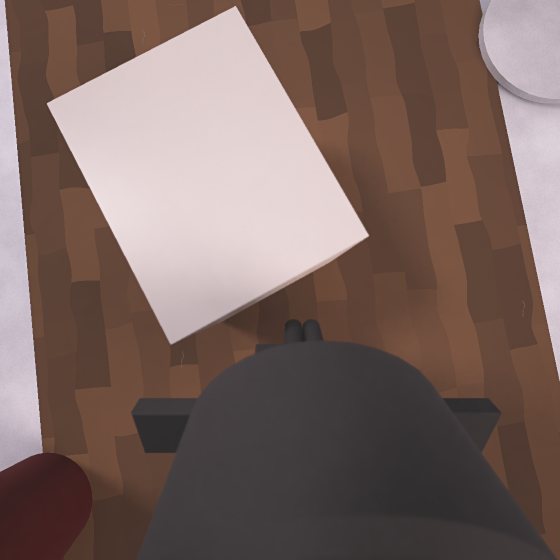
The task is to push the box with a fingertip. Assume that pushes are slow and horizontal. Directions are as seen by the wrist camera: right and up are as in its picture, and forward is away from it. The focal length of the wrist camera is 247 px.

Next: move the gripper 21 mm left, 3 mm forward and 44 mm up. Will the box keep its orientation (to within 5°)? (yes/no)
yes
